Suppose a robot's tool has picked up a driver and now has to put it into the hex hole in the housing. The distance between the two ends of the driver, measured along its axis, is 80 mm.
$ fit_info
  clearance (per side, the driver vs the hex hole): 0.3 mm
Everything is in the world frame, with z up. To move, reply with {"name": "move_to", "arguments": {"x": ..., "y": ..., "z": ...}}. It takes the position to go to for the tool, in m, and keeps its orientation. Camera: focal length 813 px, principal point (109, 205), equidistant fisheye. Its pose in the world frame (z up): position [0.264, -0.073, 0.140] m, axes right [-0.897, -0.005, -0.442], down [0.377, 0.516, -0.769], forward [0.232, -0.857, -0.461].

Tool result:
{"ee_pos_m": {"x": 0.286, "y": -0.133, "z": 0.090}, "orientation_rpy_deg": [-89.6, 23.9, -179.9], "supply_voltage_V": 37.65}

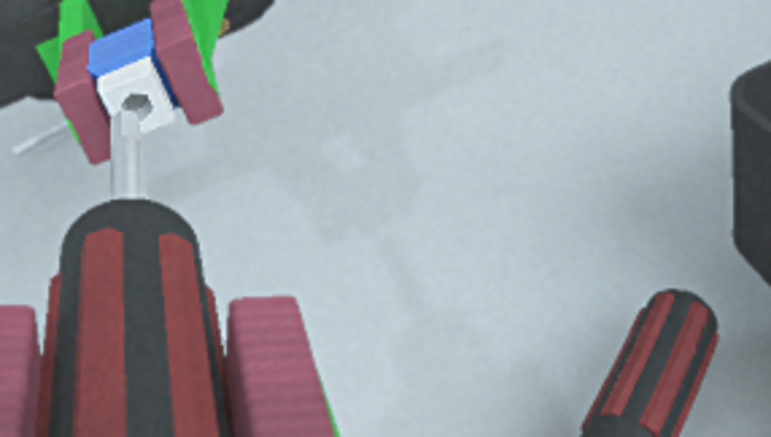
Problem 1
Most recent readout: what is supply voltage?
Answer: 37.65 V
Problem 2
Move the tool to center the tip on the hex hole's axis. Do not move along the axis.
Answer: {"name": "move_to", "arguments": {"x": 0.285, "y": -0.133, "z": 0.088}}
